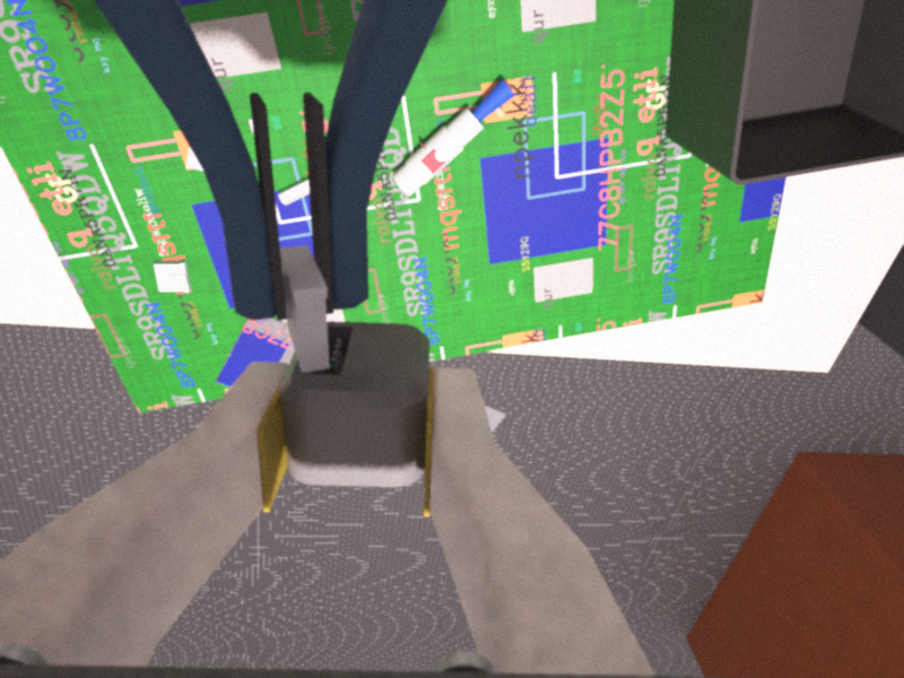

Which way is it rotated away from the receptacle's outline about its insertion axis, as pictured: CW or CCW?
CCW
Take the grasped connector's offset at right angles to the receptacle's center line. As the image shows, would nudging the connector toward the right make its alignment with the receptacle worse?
No
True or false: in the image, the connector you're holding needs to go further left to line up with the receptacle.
False
